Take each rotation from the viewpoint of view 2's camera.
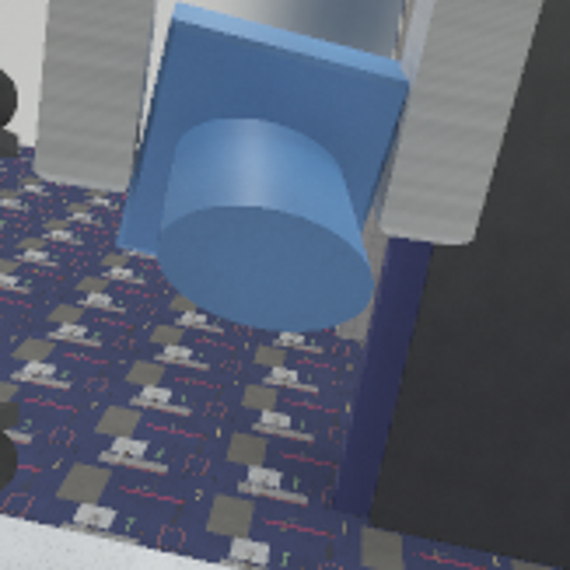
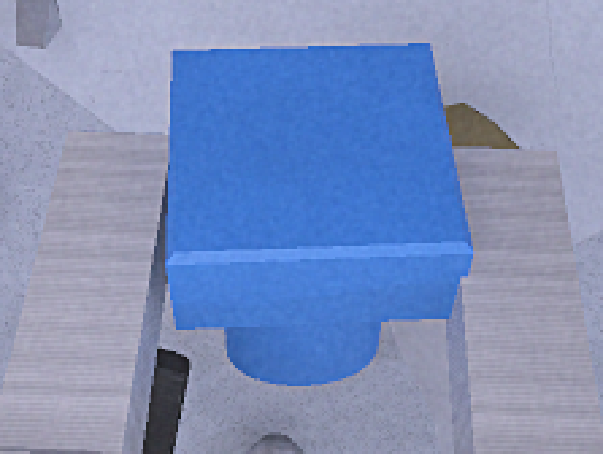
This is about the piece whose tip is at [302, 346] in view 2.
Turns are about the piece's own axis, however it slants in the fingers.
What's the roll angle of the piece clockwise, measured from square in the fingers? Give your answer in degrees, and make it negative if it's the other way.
-6

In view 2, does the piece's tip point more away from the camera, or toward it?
away
